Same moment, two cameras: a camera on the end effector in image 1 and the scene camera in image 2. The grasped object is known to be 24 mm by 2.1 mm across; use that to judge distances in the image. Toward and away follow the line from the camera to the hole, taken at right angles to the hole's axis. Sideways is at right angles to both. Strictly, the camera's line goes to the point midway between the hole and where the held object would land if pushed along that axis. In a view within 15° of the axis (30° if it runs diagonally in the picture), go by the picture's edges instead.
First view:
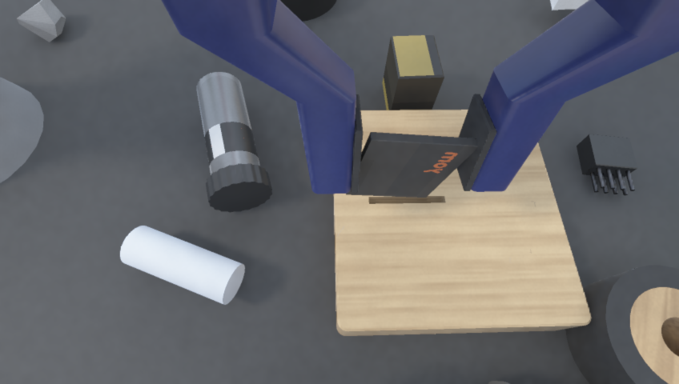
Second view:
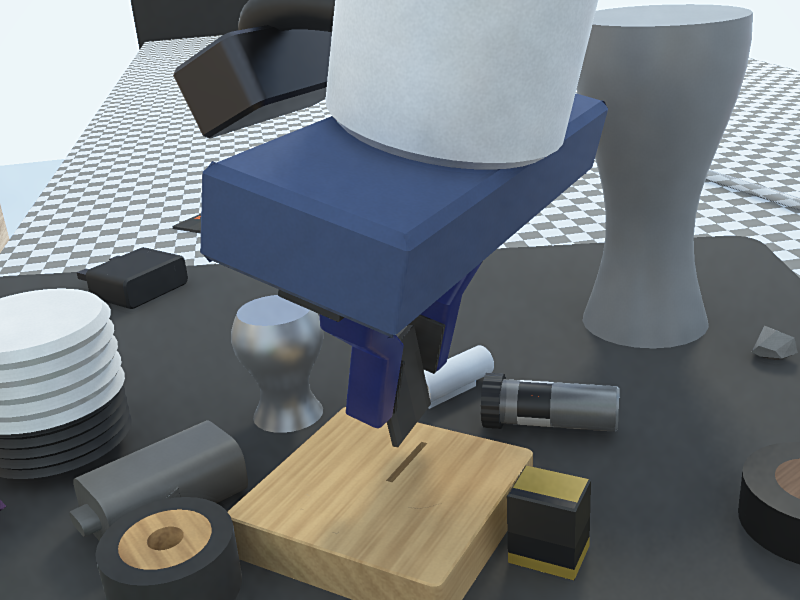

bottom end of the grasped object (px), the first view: x=386, y=193
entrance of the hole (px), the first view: x=407, y=199
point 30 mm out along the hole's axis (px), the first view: x=429, y=148
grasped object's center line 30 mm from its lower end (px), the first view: x=422, y=143
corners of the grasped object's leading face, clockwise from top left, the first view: x=345, y=188, x=424, y=191, x=425, y=197, x=345, y=195
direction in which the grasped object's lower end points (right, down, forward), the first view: [-0.15, 0.36, 0.92]
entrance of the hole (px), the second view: x=407, y=461
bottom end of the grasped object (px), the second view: x=412, y=425
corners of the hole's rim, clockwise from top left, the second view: x=421, y=441, x=427, y=443, x=392, y=482, x=385, y=480
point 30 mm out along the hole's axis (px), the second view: x=401, y=381
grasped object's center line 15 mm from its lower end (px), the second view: x=403, y=388
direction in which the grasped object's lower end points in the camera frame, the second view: [0.19, 0.86, 0.47]
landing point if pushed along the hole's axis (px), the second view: x=414, y=447
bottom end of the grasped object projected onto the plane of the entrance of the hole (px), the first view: x=382, y=205

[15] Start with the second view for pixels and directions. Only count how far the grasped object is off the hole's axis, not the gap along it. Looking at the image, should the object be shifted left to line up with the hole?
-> Yes

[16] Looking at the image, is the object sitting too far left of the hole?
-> No

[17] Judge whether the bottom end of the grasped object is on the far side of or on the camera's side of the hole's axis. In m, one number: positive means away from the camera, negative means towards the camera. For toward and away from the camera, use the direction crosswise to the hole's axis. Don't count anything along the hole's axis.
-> 0.0078

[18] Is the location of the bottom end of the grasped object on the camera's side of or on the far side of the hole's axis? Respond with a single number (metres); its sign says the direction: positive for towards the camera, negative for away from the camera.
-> -0.0078

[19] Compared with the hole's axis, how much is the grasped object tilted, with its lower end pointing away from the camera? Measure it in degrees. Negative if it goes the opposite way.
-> 4.0

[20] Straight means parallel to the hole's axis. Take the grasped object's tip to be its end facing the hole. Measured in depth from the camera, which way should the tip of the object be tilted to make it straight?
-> Toward the camera

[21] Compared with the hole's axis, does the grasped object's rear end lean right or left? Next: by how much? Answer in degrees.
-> left, 7.4°

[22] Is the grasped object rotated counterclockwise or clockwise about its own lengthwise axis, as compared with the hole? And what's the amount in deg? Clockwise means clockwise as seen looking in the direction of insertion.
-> 0.0°

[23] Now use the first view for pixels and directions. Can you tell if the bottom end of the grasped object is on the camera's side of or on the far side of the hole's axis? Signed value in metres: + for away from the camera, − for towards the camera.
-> -0.0049

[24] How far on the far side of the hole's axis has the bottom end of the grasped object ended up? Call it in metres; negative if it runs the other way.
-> -0.0049
